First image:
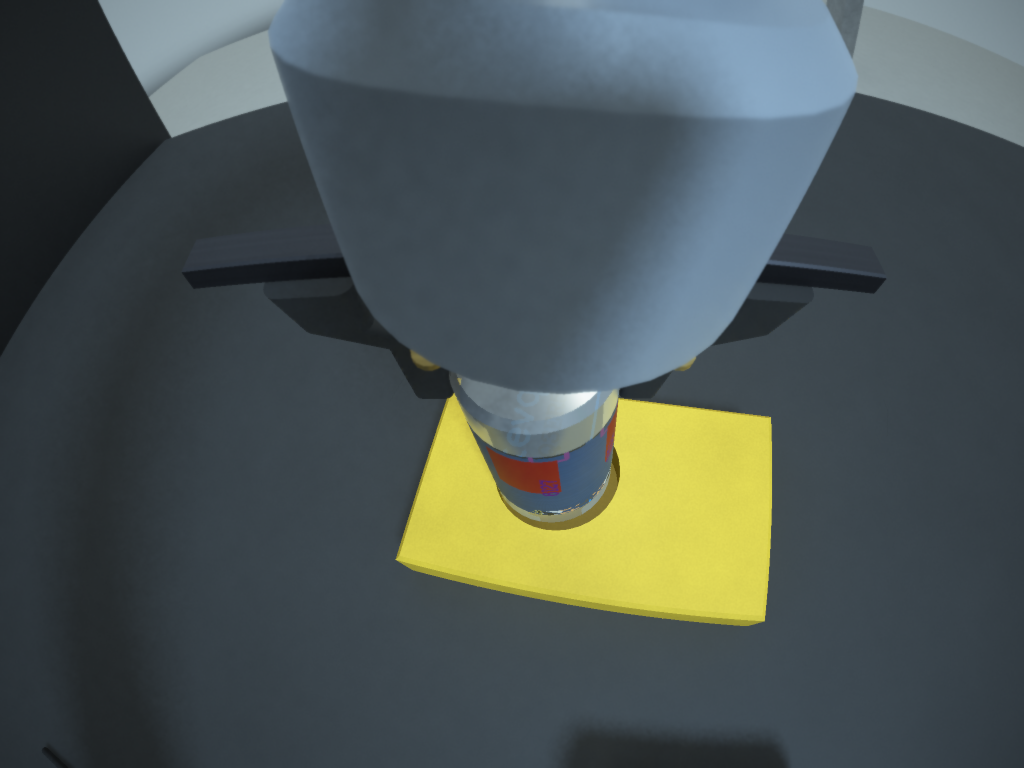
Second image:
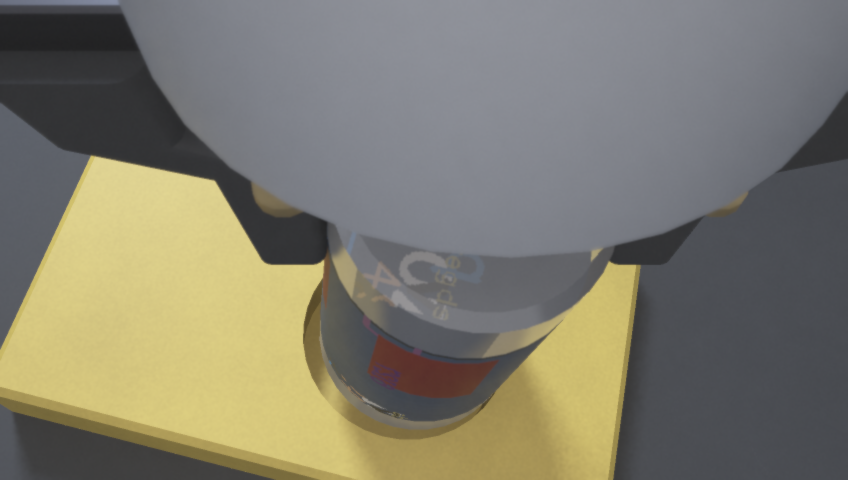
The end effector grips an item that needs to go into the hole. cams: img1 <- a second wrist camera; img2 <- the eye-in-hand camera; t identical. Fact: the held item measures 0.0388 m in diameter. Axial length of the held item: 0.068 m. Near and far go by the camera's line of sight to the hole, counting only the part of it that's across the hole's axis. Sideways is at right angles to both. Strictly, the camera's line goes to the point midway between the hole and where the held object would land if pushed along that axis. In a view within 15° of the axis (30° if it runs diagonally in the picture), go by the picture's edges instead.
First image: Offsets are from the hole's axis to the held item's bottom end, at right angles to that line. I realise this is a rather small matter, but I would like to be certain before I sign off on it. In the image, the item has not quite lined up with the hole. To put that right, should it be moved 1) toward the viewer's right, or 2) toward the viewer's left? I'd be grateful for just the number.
1
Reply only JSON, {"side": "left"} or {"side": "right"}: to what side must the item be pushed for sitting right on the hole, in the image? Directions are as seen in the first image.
{"side": "right"}
